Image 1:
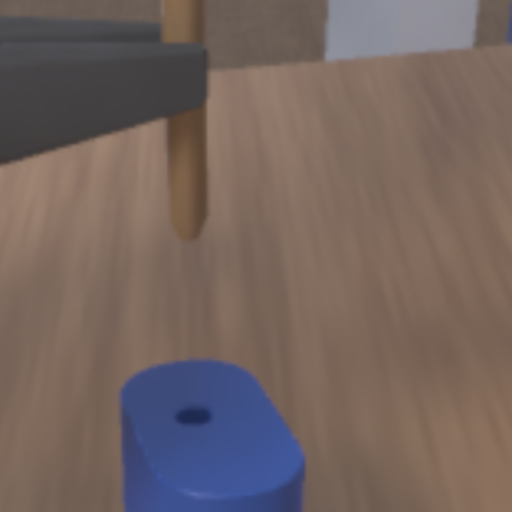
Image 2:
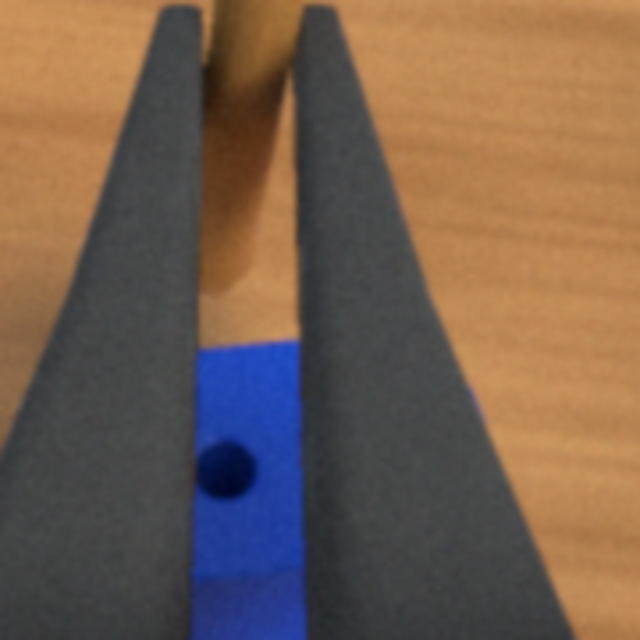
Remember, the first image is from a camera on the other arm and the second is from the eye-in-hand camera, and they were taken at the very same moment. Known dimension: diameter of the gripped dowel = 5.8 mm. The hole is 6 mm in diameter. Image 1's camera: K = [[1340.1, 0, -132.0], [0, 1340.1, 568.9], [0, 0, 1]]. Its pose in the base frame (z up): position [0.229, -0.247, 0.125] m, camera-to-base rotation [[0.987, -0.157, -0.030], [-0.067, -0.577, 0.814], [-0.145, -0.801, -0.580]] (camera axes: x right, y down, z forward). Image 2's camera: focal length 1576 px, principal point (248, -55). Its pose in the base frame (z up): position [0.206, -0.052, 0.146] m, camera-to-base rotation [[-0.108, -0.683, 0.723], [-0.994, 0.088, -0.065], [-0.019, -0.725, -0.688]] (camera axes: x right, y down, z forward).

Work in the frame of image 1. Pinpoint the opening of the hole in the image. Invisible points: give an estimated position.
(193, 414)
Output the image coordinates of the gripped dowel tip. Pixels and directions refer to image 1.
(189, 235)
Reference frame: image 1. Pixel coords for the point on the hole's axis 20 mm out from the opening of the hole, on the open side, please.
(193, 303)
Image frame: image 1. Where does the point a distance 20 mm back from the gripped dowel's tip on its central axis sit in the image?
(185, 110)
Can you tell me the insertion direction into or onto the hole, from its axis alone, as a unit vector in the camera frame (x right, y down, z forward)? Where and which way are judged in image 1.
[0.14, 0.80, 0.58]
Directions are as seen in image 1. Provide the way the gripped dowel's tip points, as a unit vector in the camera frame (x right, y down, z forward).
[0.18, 0.72, 0.67]
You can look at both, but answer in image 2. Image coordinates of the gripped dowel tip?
(212, 278)
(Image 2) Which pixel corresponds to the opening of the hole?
(225, 467)
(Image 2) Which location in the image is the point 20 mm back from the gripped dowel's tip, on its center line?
(238, 123)
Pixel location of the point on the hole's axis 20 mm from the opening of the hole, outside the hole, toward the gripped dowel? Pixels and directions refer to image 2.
(218, 349)
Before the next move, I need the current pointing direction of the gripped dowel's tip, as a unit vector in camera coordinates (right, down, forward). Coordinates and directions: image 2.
[-0.11, 0.70, 0.71]
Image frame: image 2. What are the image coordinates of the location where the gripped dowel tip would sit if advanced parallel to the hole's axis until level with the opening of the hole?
(224, 473)
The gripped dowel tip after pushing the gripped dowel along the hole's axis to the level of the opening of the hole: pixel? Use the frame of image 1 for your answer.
(190, 414)
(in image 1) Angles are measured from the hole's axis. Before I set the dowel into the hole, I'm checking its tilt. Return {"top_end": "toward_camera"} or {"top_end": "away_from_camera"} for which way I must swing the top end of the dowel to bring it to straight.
{"top_end": "away_from_camera"}
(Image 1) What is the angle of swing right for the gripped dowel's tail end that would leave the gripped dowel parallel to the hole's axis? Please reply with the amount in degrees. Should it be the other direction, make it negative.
1
